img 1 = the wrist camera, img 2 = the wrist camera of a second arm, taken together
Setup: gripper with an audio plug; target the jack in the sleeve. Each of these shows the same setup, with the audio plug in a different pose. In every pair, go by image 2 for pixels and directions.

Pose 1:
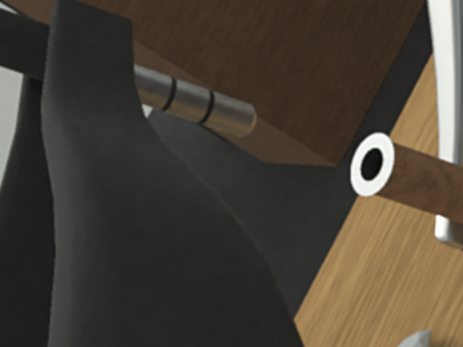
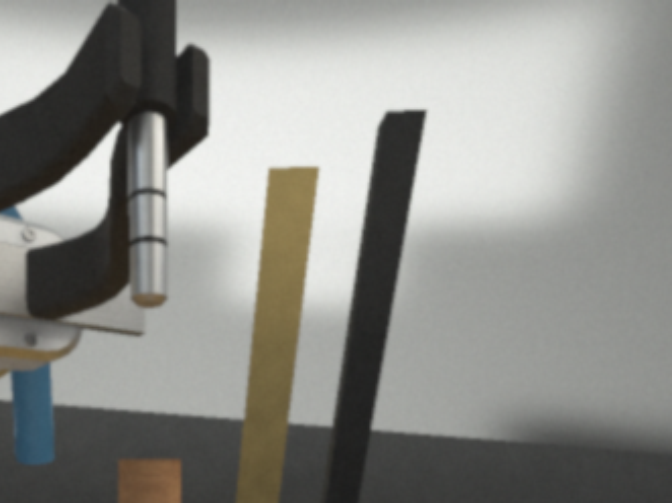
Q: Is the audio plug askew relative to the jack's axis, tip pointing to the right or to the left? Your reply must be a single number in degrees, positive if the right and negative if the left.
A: 0
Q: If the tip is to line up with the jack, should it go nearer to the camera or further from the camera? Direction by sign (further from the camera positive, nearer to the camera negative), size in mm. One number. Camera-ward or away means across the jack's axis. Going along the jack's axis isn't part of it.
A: 0.2
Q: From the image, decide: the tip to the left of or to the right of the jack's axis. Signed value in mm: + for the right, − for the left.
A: 0.1
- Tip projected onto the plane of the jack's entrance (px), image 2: x=150, y=459

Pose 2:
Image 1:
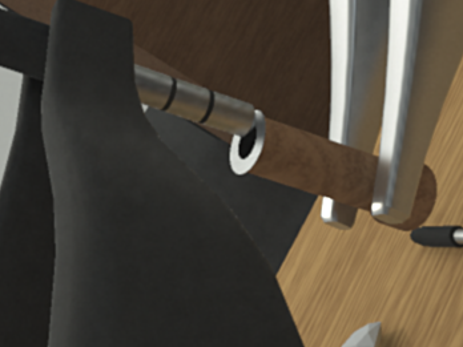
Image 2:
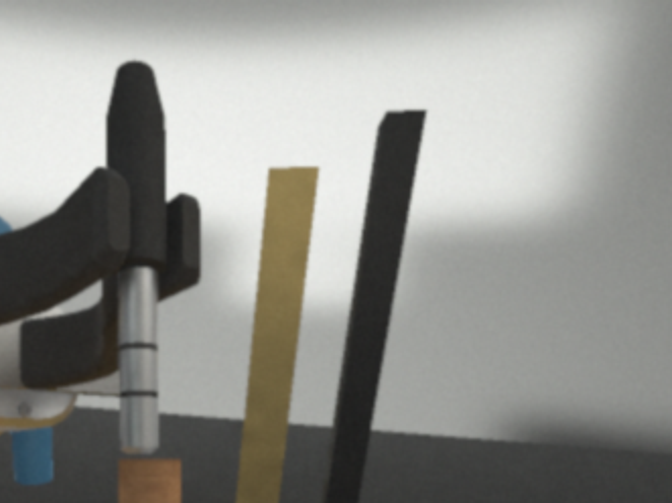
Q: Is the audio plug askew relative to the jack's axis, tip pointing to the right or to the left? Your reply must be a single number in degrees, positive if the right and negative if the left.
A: 0
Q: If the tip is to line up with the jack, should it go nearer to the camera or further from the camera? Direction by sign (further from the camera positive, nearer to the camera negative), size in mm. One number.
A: 3.3
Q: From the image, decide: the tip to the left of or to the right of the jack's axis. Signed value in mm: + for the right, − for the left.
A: -1.6
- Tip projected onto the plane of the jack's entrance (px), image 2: x=139, y=459
